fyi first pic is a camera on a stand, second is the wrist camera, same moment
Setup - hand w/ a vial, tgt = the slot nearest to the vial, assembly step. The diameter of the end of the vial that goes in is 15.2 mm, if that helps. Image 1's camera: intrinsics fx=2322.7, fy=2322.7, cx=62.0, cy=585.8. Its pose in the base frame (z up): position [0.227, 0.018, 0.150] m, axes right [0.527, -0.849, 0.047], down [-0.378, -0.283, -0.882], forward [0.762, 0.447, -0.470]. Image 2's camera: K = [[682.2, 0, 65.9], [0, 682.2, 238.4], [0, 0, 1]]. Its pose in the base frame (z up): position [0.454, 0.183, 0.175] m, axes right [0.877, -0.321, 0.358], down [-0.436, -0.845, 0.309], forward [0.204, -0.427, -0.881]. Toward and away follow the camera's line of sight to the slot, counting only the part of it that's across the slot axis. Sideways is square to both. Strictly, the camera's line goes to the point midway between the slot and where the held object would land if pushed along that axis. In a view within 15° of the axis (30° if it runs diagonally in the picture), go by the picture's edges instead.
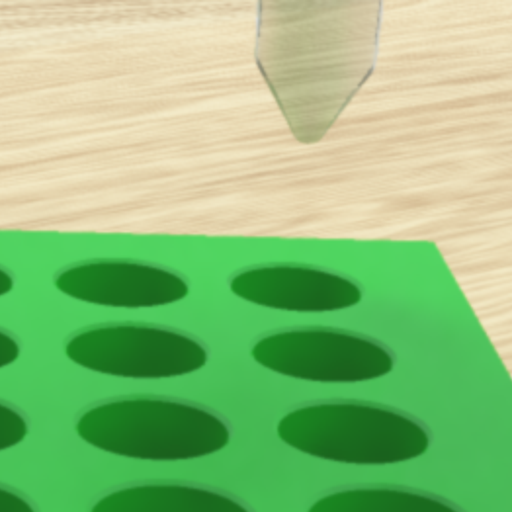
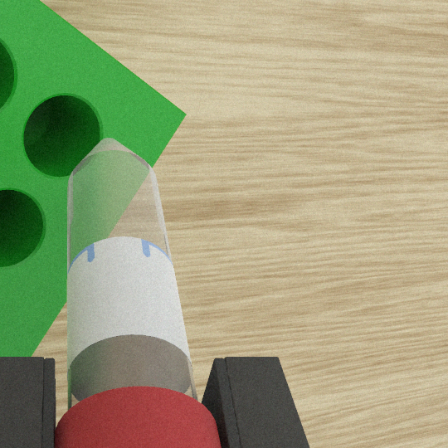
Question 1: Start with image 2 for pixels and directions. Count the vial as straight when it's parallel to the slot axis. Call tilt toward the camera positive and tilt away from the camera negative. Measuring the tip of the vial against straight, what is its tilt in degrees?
-10°

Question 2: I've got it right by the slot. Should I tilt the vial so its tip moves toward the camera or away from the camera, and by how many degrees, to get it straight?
Tip toward the camera, 10°

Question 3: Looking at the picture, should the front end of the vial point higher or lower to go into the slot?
lower

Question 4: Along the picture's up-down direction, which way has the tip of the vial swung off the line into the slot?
Upward

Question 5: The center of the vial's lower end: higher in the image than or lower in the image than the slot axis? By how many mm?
higher, 2 mm

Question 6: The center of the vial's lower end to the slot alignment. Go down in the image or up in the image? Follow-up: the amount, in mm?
down, 2 mm

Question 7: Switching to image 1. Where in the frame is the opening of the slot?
(296,286)

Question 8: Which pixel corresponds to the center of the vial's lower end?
(308,133)

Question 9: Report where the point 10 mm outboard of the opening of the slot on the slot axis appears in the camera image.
(303,213)

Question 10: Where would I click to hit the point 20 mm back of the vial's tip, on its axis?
(319,15)

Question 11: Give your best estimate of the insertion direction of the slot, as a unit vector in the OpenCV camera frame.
[-0.05, 0.88, 0.47]

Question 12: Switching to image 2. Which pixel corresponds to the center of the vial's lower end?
(108,146)

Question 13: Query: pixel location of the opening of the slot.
(63,137)

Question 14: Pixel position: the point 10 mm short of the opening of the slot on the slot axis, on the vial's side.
(81,146)

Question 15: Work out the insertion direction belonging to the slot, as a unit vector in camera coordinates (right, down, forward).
[-0.36, -0.31, 0.88]

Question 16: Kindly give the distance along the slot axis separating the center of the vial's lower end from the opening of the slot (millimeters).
20 mm

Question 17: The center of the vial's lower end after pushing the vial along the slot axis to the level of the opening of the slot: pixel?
(68,128)

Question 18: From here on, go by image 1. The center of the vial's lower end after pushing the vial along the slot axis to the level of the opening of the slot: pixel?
(293,280)

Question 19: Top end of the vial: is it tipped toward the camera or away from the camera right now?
toward

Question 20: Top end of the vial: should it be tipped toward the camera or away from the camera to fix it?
away
